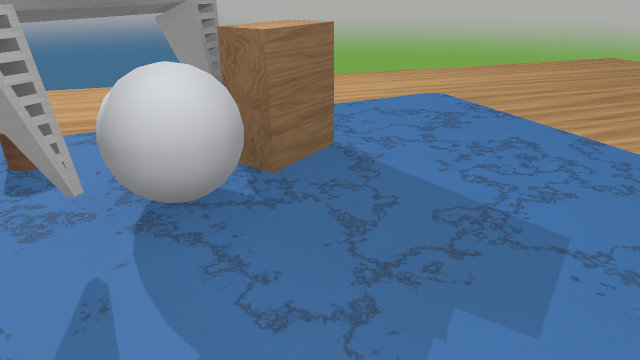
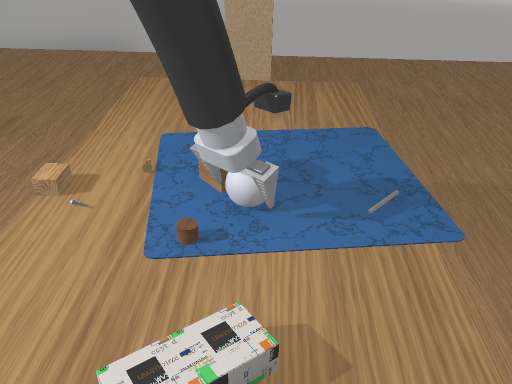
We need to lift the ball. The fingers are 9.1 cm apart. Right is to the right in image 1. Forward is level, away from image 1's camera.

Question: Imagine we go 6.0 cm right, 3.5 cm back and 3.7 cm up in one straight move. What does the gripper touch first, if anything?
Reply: The tall wooden block
